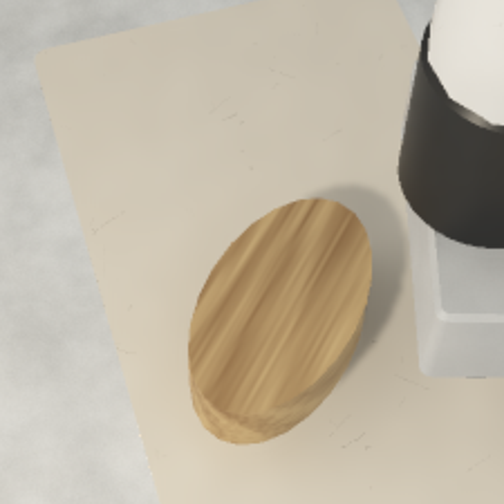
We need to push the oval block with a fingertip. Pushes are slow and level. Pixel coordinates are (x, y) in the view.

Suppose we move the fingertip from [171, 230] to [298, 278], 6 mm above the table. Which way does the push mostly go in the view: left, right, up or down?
right

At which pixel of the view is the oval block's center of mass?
[280, 318]

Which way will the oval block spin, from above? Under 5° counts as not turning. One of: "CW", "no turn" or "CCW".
CW
